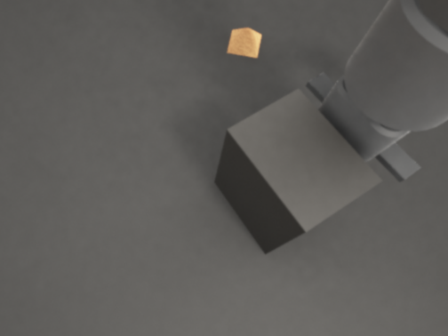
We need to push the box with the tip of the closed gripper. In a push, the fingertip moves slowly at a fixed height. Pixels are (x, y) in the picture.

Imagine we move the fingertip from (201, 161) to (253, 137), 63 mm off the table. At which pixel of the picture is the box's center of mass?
(279, 181)

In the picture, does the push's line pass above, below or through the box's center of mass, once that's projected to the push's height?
Above it

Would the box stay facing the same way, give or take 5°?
No
